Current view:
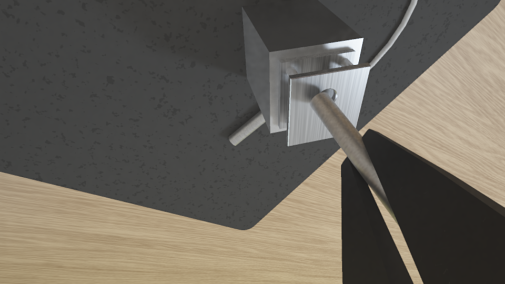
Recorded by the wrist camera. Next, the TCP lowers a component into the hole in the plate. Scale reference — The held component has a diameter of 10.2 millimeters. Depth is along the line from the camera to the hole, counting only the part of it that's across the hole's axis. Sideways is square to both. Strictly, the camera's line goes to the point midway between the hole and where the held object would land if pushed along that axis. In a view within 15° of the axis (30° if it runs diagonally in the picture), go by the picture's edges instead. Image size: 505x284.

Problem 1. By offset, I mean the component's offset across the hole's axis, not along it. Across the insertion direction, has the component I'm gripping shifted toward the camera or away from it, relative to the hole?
It has shifted toward the camera.

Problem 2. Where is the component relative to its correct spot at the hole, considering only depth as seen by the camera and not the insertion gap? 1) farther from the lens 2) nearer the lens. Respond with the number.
2

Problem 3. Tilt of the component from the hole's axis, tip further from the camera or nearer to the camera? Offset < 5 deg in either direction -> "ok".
Nearer

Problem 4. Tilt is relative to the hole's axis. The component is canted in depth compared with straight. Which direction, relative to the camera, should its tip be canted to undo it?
Away from the camera

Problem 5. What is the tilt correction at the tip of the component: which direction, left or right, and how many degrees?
Right, 2°

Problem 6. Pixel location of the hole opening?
(326, 98)

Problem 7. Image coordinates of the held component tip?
(319, 100)

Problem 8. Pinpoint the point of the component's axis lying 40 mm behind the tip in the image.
(367, 162)

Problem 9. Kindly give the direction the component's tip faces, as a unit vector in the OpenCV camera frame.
[-0.40, -0.74, 0.54]

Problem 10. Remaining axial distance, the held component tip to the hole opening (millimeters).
3.6 mm

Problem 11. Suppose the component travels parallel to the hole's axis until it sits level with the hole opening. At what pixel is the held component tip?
(316, 96)
